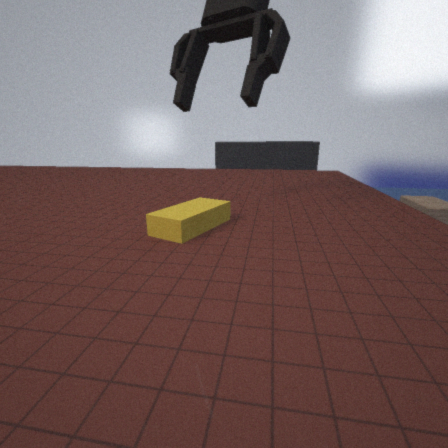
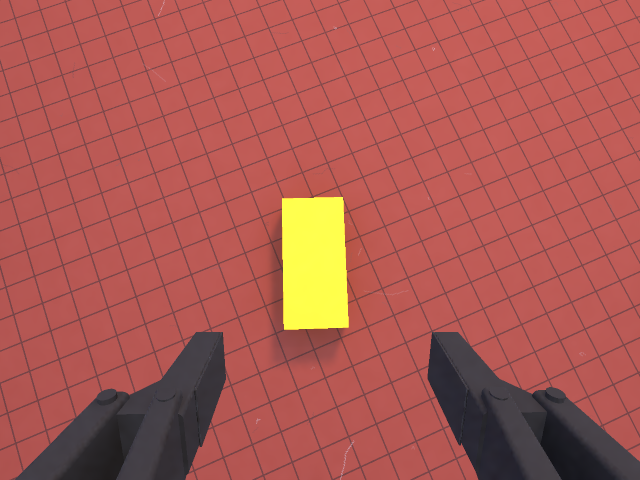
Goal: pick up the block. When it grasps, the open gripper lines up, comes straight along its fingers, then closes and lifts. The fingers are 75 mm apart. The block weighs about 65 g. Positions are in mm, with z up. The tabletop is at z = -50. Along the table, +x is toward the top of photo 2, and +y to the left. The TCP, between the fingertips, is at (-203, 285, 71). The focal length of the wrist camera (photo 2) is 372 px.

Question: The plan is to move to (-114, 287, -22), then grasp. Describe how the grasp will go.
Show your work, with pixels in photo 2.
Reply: Open fingertips: (260, 192) and (375, 193)
Their height above the table: 28 mm
Way in: clear.
Between the pads: nothing. They close 4 mm short of it.
Answer: The fingers miss it, and close on air.
